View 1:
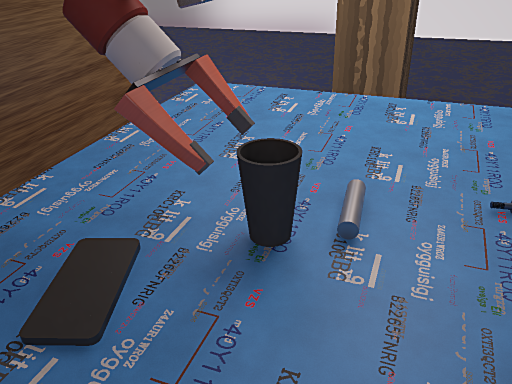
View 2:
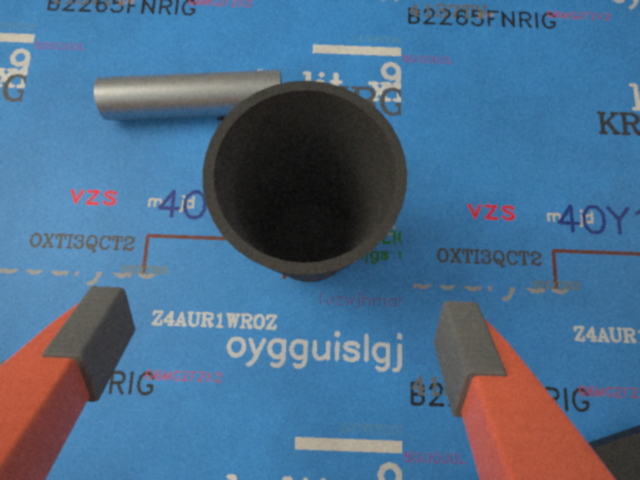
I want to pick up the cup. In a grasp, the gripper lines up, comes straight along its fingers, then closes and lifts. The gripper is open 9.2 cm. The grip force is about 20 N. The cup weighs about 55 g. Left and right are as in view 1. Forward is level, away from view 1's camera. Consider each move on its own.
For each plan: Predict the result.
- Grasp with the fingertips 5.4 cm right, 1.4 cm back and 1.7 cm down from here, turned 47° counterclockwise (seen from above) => It's held firmly, and lifts cleanly.
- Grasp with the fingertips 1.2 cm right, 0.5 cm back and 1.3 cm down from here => It slips out as the fingers close.
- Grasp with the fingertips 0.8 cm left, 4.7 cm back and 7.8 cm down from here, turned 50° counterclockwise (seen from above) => The fingers miss it, and close on air.
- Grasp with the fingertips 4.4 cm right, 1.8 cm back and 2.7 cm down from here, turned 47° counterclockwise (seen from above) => It's held firmly, and lifts cleanly.
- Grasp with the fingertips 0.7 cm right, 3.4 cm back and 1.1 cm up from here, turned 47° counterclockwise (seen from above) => The fingers miss it, and close on air.
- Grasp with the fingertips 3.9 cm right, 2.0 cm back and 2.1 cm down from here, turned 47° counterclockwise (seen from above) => It's held firmly, and lifts cleanly.
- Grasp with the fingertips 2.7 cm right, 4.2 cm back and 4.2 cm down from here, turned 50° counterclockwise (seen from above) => It slips out as the fingers close.
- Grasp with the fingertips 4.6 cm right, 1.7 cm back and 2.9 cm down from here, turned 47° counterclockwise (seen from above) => It's held firmly, and lifts cleanly.
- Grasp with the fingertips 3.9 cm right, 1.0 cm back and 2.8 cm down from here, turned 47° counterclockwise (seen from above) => It's held firmly, and lifts cleanly.
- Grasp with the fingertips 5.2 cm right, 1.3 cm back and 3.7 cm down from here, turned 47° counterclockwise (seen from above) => It's held firmly, and lifts cleanly.
